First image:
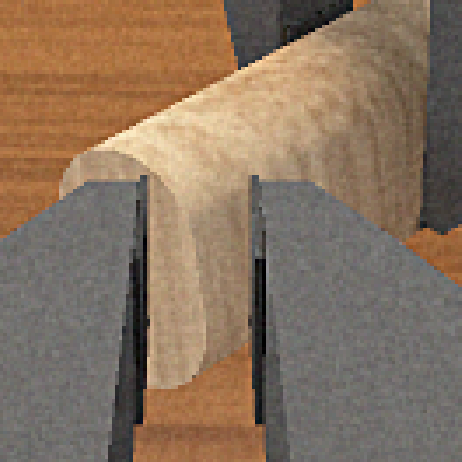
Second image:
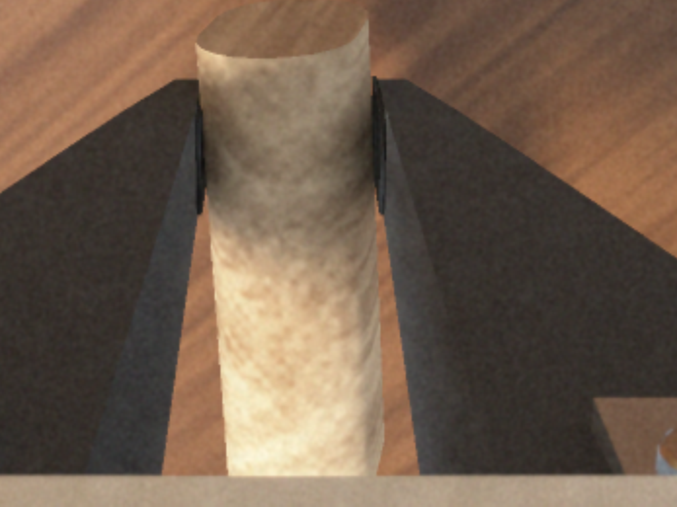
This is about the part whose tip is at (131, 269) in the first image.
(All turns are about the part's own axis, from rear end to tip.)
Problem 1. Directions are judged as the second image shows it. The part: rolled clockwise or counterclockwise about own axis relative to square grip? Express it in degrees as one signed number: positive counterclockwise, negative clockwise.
-12
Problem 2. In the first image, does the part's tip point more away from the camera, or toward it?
toward
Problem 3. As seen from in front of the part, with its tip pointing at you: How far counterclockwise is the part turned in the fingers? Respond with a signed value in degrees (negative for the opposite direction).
12
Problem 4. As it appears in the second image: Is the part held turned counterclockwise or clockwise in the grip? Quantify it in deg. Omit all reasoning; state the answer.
clockwise, 12 degrees
